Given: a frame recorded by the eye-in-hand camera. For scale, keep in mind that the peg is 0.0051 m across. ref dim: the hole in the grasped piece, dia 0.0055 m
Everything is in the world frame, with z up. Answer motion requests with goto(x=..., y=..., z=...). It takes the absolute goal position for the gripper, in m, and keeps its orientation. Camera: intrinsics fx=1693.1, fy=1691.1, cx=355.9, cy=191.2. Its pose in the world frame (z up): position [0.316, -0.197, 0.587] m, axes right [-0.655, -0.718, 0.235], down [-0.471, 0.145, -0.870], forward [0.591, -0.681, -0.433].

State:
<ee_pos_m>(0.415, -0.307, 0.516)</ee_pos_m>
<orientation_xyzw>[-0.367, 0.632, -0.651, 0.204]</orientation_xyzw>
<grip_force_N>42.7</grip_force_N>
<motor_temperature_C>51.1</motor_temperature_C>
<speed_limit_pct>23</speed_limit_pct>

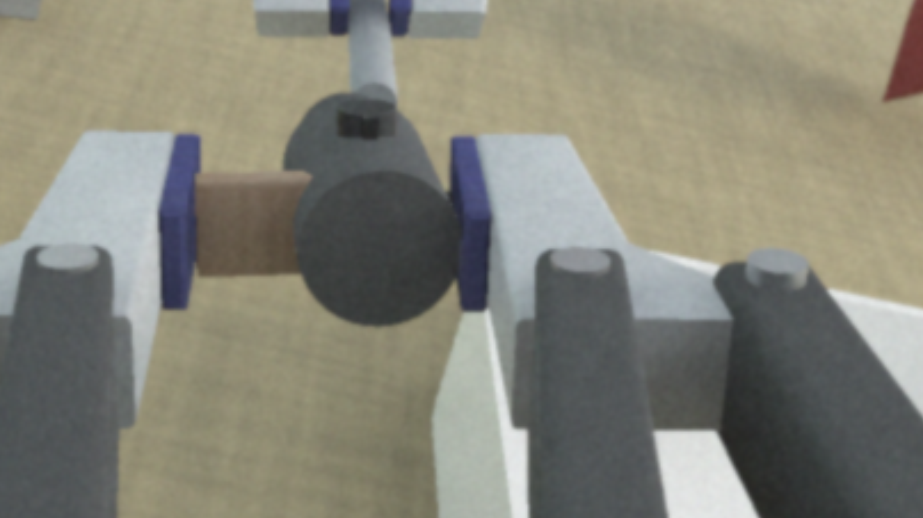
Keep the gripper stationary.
goto(x=0.415, y=-0.307, z=0.516)

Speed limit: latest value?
23%
